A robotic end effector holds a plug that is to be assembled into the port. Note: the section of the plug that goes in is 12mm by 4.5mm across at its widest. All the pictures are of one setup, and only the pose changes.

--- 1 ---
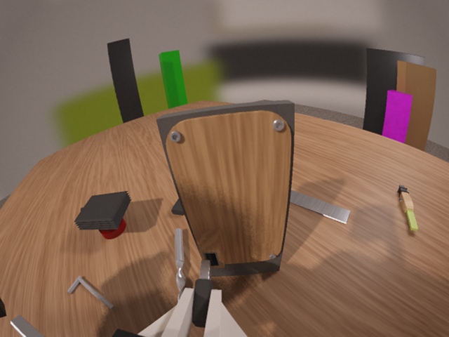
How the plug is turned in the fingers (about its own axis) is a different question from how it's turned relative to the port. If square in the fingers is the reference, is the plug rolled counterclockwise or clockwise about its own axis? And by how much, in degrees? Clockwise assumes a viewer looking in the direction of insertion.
0 degrees
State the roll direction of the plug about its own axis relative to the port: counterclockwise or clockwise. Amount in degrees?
clockwise, 7 degrees
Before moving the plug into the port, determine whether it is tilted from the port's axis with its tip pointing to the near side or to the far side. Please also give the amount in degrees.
0 degrees
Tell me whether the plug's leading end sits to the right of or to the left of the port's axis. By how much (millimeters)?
left, 2.6 mm
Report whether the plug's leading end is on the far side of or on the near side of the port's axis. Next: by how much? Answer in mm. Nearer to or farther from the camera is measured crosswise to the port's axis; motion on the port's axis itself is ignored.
far side, 3.1 mm

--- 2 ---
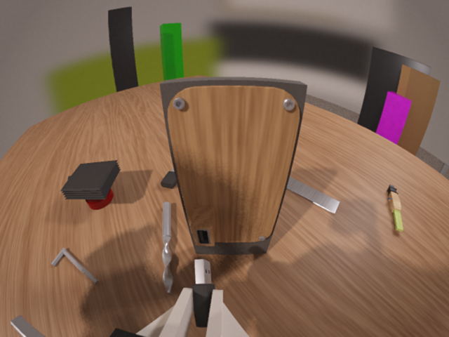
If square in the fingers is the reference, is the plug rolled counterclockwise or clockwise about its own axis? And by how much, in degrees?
counterclockwise, 9 degrees
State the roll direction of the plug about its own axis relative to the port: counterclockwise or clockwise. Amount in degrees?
counterclockwise, 10 degrees
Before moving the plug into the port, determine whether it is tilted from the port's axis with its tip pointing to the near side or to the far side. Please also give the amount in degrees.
near side, 17 degrees
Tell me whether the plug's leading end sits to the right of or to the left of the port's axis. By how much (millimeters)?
right, 0.8 mm
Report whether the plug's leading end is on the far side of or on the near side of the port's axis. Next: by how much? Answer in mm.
far side, 5.3 mm

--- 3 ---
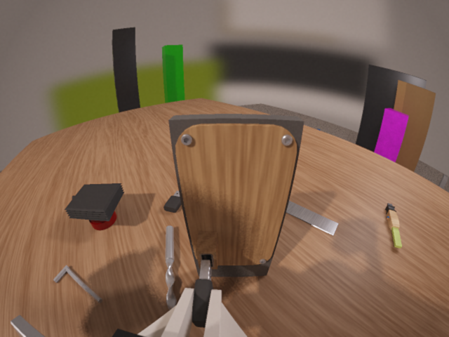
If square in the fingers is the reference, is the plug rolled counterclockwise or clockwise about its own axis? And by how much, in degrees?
0 degrees
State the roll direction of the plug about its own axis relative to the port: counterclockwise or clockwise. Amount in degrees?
0 degrees
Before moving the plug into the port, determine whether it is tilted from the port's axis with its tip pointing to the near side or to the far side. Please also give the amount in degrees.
0 degrees
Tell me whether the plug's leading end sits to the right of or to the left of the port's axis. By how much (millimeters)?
0.0 mm
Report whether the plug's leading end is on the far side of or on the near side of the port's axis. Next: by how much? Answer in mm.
0.0 mm

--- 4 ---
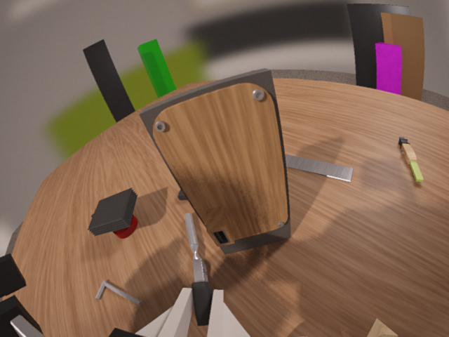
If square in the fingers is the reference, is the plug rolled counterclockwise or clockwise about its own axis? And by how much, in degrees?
counterclockwise, 4 degrees
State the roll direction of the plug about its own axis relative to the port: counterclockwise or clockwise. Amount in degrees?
clockwise, 11 degrees
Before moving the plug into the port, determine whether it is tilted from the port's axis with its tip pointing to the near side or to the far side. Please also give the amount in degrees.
near side, 7 degrees
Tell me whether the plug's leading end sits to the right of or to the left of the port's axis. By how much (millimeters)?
left, 11.8 mm
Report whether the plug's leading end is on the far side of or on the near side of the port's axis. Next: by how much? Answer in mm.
far side, 3.5 mm

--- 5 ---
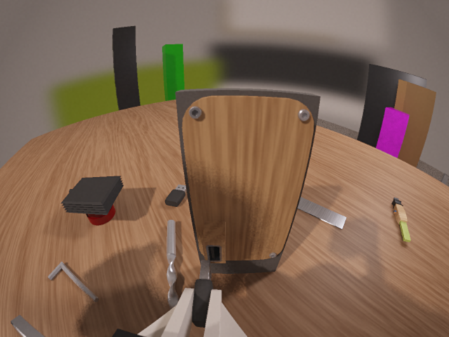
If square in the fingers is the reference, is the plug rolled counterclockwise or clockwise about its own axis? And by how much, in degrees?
0 degrees
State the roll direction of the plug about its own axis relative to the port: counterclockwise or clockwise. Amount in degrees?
0 degrees
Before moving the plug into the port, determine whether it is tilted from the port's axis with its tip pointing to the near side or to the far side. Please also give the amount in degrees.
0 degrees
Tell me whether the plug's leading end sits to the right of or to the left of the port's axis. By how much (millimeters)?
left, 3.4 mm
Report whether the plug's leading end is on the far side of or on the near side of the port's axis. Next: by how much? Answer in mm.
far side, 11.8 mm

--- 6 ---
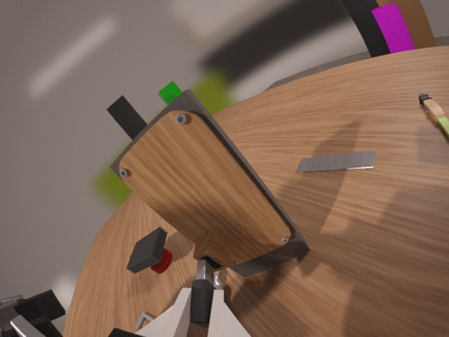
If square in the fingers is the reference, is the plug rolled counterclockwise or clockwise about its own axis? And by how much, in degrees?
counterclockwise, 19 degrees
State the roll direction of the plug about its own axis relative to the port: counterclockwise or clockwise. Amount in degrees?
clockwise, 18 degrees
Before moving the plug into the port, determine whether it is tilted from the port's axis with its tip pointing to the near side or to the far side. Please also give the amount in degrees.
near side, 1 degree
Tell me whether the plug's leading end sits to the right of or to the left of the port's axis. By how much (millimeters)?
left, 2.7 mm
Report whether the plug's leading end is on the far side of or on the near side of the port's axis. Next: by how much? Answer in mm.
far side, 0.4 mm

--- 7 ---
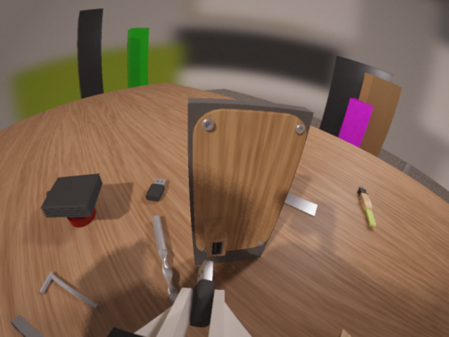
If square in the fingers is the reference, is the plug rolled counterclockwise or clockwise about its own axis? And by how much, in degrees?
clockwise, 23 degrees
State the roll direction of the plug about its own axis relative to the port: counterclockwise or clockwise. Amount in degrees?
clockwise, 18 degrees
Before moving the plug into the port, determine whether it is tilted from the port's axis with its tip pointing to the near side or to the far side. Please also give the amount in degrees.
far side, 5 degrees
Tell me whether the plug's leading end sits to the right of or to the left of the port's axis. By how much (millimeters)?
left, 7.3 mm
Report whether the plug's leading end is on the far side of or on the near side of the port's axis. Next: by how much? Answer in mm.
far side, 4.2 mm
